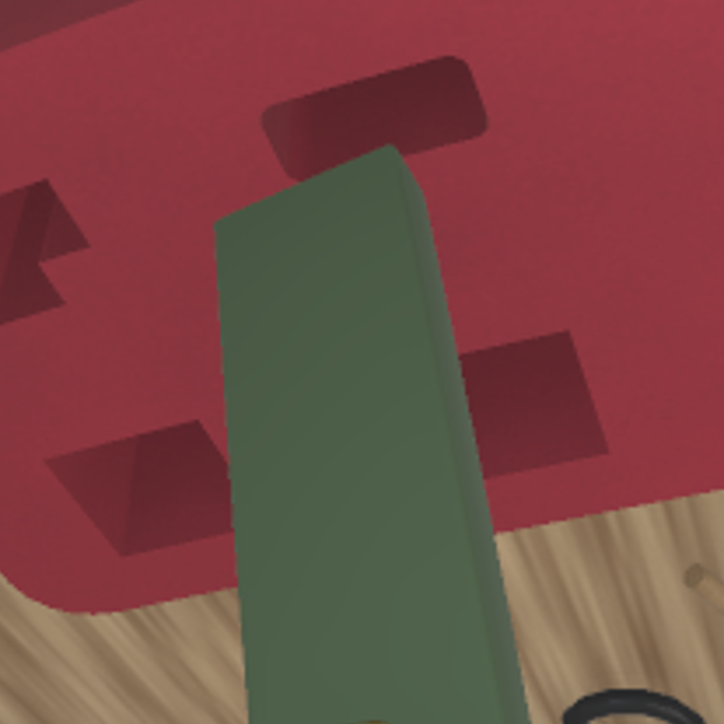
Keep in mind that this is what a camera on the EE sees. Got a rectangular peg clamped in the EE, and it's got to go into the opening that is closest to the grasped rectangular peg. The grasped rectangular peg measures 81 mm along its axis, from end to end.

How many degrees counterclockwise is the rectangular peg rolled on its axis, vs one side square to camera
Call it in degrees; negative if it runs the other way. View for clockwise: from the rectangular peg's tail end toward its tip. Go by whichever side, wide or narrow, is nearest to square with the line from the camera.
20.7
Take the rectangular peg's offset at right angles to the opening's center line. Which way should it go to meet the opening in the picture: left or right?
Right
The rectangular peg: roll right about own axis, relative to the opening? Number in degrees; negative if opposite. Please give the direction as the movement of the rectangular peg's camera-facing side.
-5.6
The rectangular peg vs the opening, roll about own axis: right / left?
Left
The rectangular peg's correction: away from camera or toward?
Toward the camera.
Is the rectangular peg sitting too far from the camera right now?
Yes
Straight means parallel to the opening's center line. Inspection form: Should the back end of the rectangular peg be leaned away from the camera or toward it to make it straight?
The back end should be leaned 1.6° toward the camera.
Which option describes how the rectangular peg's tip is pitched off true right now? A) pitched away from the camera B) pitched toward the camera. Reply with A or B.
B
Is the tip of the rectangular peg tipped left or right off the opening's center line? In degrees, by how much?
Left, 7.0°
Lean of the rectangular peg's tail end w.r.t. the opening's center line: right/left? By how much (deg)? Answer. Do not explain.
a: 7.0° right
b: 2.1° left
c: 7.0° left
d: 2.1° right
a
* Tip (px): [318, 209]
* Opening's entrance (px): [374, 120]
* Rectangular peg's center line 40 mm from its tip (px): [375, 631]
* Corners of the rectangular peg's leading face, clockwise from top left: [210, 222], [393, 142], [426, 198], [249, 273]
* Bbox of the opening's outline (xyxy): [253, 51, 494, 187]
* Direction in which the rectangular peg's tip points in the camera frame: [-0.12, -0.85, 0.51]
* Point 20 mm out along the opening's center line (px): [372, 276]
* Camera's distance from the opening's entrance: 12.2 cm
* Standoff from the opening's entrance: 10.2 mm
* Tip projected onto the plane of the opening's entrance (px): [322, 135]
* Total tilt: 7.2°
